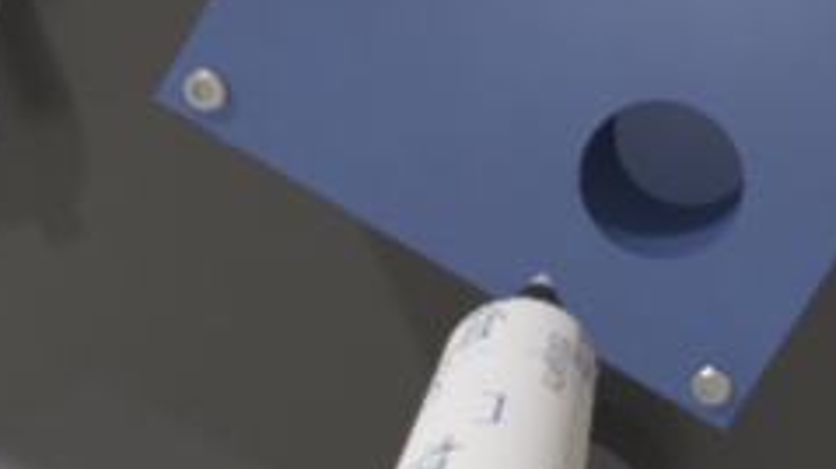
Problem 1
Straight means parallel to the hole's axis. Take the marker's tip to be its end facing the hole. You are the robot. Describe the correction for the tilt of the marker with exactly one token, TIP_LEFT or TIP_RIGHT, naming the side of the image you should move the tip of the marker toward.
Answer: TIP_RIGHT
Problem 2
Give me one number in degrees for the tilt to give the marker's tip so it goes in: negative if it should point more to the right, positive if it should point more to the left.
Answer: -8°
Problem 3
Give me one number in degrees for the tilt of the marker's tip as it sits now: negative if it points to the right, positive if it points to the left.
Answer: +8°
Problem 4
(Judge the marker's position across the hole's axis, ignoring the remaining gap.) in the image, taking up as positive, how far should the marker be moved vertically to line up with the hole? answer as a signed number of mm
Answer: +10.7 mm
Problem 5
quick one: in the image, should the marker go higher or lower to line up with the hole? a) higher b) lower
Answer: a
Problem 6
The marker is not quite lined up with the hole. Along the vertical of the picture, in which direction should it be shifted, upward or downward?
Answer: Upward
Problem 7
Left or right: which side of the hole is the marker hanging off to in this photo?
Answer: left
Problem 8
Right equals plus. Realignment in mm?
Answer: 14.4 mm
